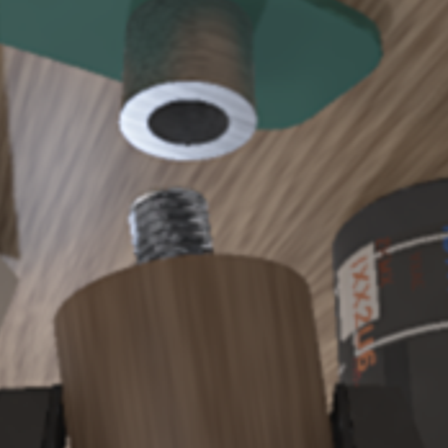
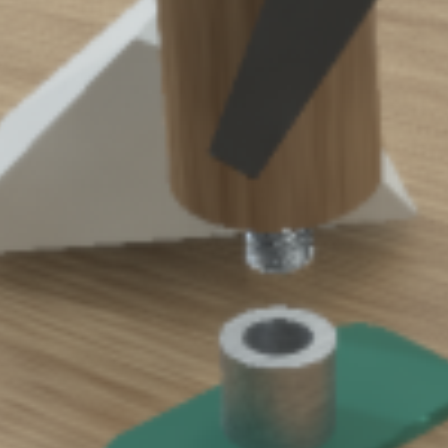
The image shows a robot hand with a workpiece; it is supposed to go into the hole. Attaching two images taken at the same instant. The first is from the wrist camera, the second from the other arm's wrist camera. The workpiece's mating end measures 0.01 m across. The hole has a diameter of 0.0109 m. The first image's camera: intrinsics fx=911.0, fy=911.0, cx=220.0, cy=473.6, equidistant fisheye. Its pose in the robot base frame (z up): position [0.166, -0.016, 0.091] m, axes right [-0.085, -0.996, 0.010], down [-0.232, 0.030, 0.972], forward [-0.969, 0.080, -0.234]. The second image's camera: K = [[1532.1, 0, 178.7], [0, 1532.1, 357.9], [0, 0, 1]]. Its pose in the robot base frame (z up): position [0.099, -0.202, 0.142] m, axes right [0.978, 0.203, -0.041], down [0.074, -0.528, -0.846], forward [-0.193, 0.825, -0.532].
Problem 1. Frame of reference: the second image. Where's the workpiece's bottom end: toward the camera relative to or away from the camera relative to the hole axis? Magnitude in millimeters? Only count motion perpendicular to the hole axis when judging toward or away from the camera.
Away, 2 mm
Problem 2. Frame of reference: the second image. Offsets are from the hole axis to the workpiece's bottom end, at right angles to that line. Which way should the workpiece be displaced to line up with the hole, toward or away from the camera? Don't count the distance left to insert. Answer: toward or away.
toward
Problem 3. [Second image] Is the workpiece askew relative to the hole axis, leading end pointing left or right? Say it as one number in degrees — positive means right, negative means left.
+3
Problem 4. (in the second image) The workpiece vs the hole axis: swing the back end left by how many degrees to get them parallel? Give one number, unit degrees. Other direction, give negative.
-3
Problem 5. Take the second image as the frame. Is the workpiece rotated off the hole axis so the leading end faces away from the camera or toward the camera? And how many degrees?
Away, 7°
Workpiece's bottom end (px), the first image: (167, 204)
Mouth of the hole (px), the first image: (188, 123)
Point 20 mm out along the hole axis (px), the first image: (187, 256)
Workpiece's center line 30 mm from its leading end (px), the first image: (199, 433)
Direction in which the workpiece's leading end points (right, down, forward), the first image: [-0.14, -0.97, 0.22]
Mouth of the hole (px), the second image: (278, 337)
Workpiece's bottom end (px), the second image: (280, 257)
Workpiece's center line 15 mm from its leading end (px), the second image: (275, 172)
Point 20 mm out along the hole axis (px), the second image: (277, 219)
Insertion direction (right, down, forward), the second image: [0.04, 0.85, 0.53]
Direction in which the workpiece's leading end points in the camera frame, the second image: [0.09, 0.77, 0.63]
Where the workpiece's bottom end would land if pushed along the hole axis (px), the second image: (281, 328)
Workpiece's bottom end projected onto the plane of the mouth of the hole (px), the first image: (169, 124)
